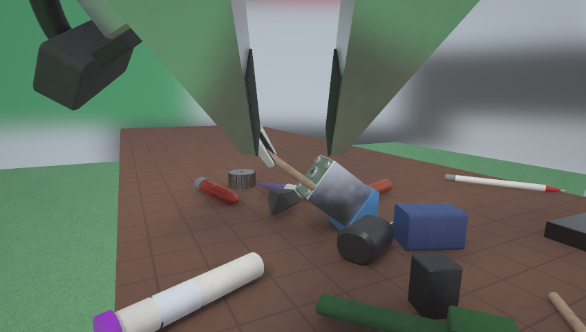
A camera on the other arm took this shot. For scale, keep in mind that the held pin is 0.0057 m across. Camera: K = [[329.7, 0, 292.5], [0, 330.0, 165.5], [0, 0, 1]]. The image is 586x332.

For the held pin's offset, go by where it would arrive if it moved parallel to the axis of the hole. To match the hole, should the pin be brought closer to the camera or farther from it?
Farther
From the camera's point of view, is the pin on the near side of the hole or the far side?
The near side.
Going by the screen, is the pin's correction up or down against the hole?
The correction is up on the screen.
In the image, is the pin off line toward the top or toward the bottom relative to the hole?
Toward the bottom
